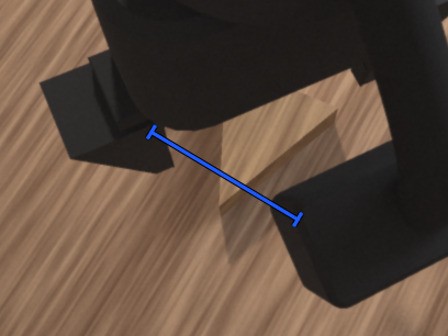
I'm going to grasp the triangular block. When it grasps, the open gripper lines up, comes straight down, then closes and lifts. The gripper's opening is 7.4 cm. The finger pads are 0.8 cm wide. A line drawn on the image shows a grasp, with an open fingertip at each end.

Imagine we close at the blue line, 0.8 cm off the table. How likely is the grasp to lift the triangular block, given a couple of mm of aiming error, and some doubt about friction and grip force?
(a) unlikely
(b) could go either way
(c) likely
c
